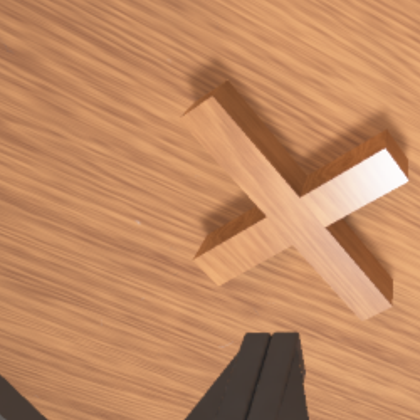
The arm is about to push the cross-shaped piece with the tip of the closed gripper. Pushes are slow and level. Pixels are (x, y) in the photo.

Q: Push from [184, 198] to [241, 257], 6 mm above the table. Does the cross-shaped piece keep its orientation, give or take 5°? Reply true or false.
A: false
